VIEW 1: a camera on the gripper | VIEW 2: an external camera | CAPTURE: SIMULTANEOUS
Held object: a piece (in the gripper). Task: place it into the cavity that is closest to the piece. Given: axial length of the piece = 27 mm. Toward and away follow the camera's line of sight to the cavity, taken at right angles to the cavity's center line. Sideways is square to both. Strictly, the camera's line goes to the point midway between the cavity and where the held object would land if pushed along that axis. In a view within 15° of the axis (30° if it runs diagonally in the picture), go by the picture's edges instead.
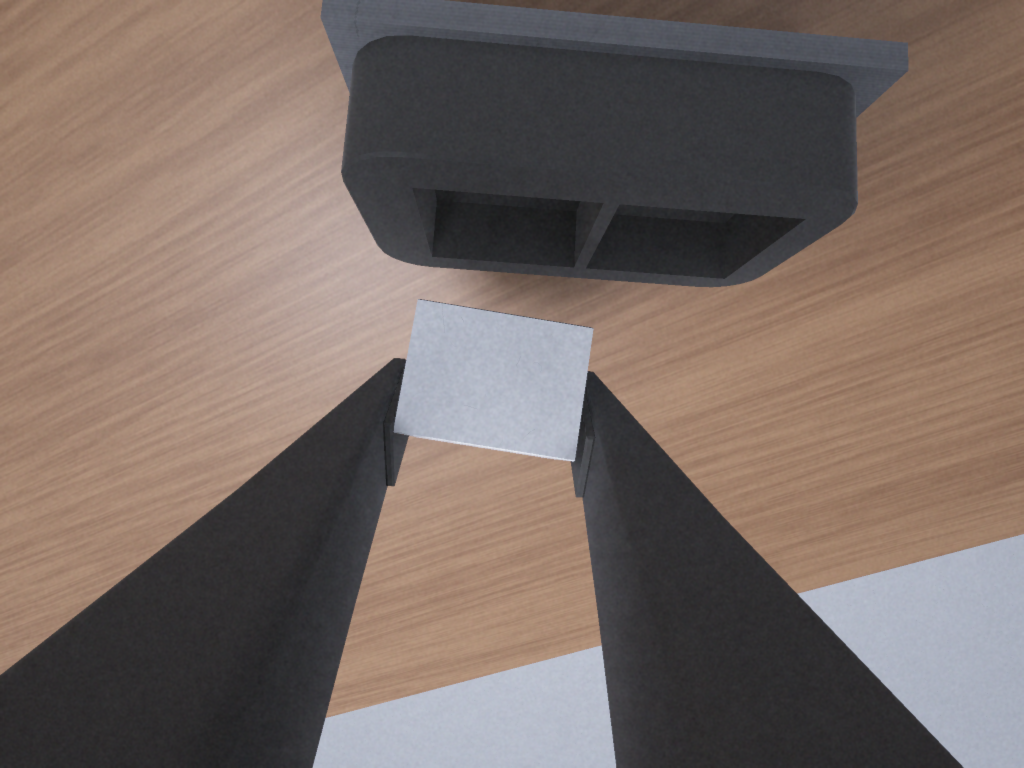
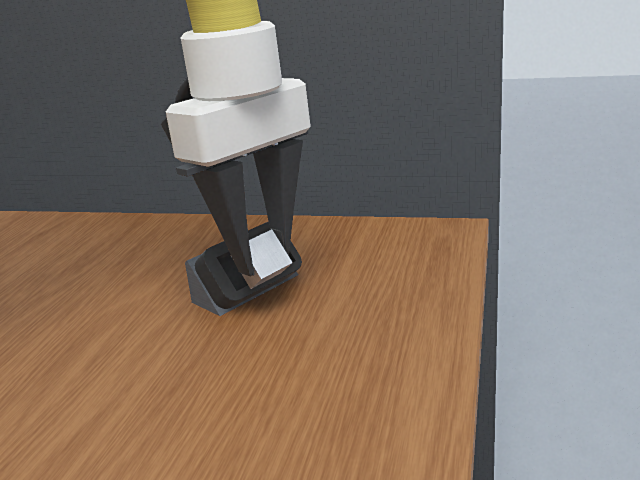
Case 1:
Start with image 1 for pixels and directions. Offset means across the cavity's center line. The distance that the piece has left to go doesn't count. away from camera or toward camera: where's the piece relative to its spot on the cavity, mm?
away from camera, 7 mm

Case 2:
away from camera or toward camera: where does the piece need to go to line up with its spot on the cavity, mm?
toward camera, 7 mm

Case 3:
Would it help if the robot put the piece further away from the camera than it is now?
No

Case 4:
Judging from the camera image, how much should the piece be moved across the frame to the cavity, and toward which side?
1 mm toward the left

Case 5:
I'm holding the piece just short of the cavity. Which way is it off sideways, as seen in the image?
Right.

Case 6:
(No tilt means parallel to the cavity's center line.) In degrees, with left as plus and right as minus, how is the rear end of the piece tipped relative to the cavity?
+5°

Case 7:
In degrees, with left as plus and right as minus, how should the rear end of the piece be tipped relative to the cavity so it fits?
-5°

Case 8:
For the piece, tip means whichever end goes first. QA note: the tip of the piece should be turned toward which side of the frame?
Left
